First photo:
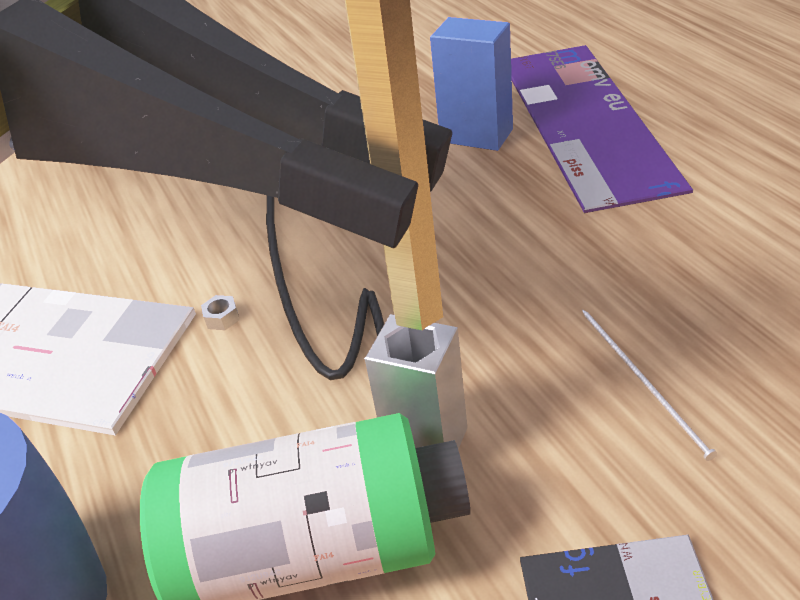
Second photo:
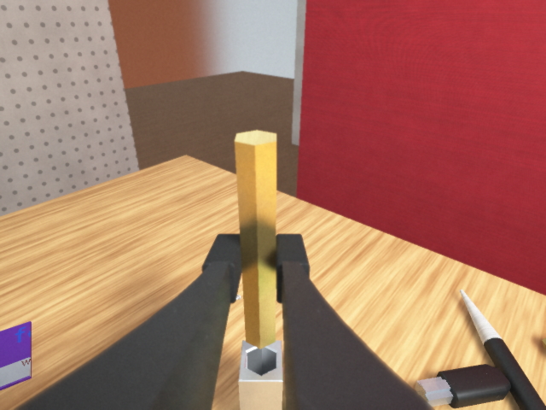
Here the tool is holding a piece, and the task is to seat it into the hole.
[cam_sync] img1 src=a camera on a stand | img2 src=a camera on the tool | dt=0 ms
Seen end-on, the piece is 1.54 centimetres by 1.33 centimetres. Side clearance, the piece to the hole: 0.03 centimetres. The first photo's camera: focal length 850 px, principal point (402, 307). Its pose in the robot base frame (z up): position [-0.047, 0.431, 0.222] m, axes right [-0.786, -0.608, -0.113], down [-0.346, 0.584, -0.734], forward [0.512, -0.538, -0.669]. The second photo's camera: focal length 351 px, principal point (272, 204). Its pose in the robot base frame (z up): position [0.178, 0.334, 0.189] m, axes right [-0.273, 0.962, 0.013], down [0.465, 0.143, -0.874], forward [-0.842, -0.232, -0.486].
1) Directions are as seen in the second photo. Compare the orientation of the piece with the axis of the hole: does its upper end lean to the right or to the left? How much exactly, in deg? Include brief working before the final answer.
Leading end at (260, 334)
50 mm back along its center line: (258, 245)
If it were straight, that would be at (260, 245)
The difference has a component of 1.7 px to the left
At about 2.58 px/mm, that's 1.7 / 2.58 = 0.7 mm
Its upper end leans asin(0.7 / 50) = 1° that way, so its leading end points to the right
So: left, 1°

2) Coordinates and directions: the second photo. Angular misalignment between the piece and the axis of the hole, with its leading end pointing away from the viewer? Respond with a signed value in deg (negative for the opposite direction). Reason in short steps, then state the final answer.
If it were straight, the piece would be seen about 41° from end-on
It's seen about 41° from end-on
Its upper end leans 41 - 41 = 0°
So: 0

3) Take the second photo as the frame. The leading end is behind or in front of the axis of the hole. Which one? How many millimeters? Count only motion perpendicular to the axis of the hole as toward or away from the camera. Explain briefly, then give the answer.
The second photo: leading end at (260, 334), hole at (261, 359)
The first photo: leading end at (417, 312), hole at (411, 341)
Let g be the gap along the axis, d the offset away from the second photo's camera, and s the offset to the right in the second photo
s ≈ -0.2 mm
In the second photo it looks 10.1 mm out along the axis: 0.61 g + 0.8 d = 10.1
In the first photo it looks 8.0 mm out along the axis: 0.71 g - 0.3 d - 0.63 s = 8.0
Solving: g = 12.4 mm, d = 3.2 mm
So: behind, 3.2 mm

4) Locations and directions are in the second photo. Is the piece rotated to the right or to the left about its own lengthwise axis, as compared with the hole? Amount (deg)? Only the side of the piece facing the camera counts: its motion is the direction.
0°
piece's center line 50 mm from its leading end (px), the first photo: (397, 160)
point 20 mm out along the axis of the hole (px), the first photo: (403, 291)
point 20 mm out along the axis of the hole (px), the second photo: (261, 328)
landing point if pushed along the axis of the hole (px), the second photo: (260, 353)
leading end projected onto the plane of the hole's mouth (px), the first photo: (422, 343)
